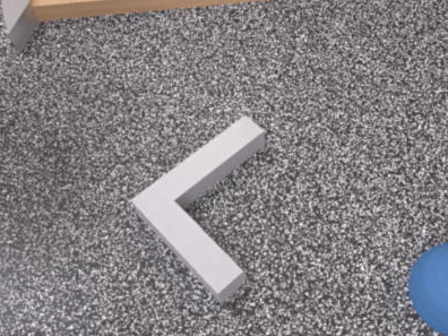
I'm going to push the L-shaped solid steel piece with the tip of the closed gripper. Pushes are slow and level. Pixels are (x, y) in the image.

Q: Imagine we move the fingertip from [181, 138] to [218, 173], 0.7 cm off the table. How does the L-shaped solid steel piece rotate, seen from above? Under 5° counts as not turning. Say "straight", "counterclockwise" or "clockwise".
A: clockwise
